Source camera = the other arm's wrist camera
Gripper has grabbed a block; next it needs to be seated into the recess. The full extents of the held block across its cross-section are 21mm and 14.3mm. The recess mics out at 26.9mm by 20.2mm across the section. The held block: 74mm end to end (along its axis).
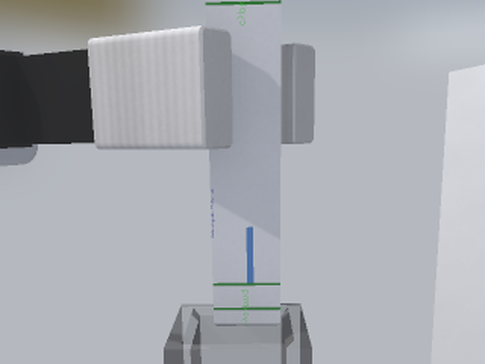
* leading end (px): (247, 313)
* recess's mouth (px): (239, 323)
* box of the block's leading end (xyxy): [216, 302, 277, 325]
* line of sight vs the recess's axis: 74°
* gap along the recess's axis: 2.0 mm
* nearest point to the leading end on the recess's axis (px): (239, 315)
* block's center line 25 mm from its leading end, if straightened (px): (246, 203)
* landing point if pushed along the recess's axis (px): (247, 322)
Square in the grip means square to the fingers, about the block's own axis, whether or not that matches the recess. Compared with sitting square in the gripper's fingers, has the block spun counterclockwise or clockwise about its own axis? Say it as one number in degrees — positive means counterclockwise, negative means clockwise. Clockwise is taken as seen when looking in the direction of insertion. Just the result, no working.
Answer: 31
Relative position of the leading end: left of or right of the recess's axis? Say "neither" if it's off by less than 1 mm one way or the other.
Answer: right
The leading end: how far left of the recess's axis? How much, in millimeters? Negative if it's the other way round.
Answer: -1.9
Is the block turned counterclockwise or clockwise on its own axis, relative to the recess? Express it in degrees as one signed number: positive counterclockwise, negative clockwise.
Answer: 0
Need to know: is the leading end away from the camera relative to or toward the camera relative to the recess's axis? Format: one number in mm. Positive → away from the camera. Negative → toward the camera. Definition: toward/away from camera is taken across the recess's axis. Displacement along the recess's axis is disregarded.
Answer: 1.3
